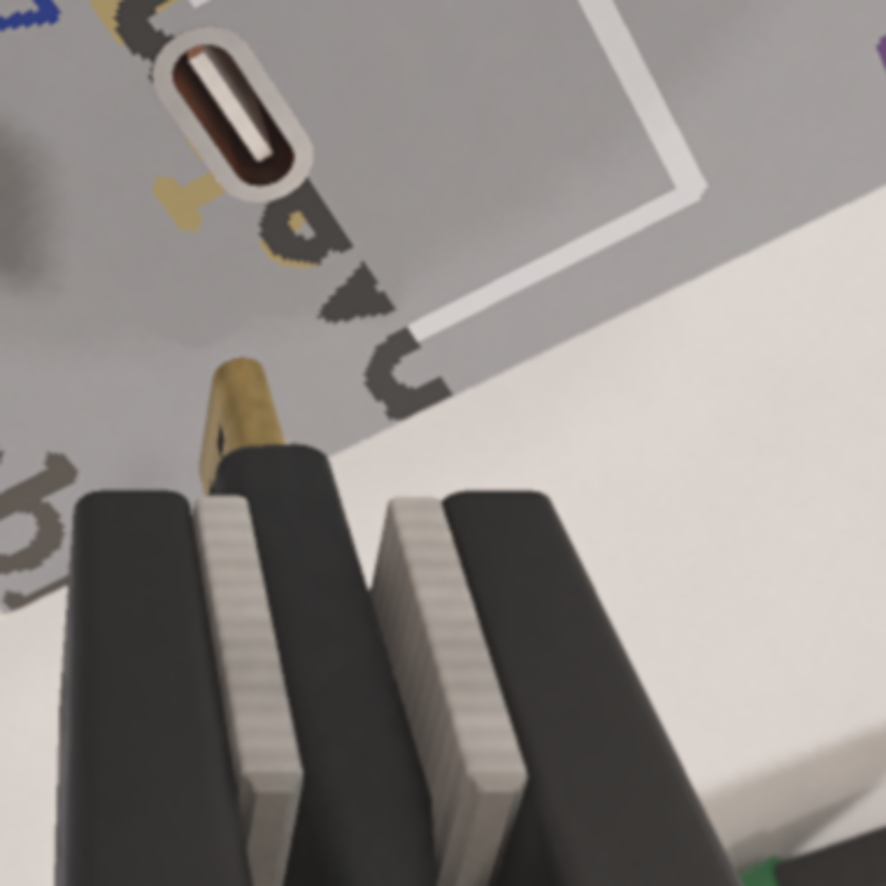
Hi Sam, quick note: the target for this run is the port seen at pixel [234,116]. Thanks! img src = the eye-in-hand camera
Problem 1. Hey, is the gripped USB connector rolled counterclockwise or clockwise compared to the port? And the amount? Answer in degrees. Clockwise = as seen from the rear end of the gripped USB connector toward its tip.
clockwise, 34.9°
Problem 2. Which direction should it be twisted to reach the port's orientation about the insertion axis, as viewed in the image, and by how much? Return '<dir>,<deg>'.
counterclockwise,34.9
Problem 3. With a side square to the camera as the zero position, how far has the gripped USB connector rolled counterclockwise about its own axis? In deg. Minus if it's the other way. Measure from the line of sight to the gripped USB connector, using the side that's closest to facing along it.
-17.0
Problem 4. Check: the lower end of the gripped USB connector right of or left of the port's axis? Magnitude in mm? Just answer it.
left, 3 mm
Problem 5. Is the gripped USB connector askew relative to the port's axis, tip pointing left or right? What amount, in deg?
left, 1.4°
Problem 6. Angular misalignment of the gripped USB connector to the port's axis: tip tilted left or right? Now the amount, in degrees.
left, 1.4°
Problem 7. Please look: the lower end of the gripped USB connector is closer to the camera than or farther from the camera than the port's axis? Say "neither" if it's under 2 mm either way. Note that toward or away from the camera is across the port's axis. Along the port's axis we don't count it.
farther
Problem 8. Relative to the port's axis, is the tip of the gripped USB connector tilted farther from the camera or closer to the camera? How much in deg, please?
closer, 4.5°
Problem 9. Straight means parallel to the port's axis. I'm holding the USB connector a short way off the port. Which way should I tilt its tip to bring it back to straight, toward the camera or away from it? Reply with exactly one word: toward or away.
away
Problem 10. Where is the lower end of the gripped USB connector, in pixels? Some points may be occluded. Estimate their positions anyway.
x=230, y=418
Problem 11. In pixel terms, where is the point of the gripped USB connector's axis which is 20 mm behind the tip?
x=318, y=760
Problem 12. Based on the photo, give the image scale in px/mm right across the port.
22.0
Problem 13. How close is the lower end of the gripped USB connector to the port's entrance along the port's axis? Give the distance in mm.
8 mm
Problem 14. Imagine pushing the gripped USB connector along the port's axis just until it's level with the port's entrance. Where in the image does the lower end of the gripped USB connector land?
x=209, y=322
